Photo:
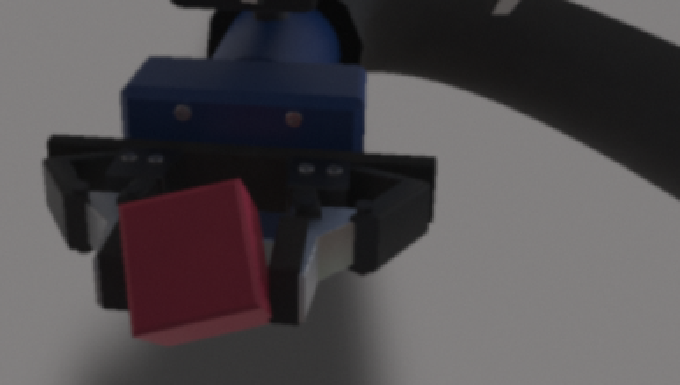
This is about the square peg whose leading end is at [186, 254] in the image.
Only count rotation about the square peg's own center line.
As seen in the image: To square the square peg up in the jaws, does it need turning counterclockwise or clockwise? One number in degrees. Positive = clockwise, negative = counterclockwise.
+16

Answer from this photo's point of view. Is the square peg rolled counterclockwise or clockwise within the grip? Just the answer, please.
counterclockwise

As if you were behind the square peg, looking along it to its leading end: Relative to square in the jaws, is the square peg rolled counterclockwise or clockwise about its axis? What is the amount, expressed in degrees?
clockwise, 16°

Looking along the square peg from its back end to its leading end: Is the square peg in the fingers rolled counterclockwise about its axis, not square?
no

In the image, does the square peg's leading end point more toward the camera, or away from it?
toward
